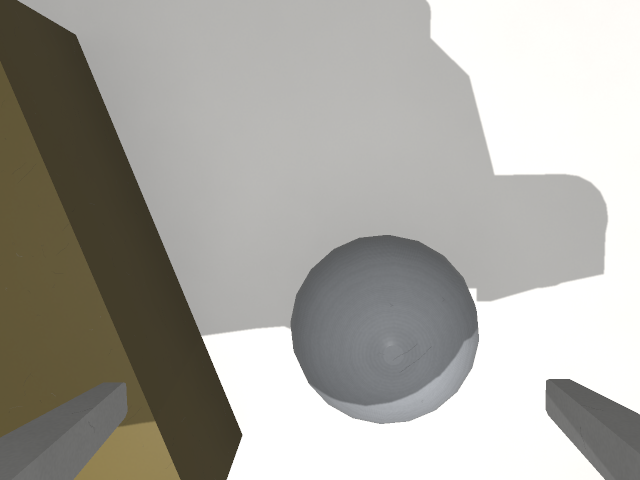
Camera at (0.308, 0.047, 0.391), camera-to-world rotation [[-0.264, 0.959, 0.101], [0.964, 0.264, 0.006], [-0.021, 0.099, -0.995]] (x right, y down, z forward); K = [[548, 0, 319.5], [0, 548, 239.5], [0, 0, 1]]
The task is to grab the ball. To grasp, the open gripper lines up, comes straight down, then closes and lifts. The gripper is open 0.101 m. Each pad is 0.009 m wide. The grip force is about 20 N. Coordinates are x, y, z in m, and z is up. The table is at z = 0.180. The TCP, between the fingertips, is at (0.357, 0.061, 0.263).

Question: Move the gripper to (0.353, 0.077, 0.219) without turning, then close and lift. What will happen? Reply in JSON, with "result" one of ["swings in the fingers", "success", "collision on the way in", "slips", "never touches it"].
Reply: {"result": "success"}

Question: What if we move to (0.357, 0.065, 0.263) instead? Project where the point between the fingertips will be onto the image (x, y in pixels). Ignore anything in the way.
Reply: (352, 400)

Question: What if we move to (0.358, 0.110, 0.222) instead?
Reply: (481, 391)

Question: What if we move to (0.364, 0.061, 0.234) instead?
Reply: (326, 382)
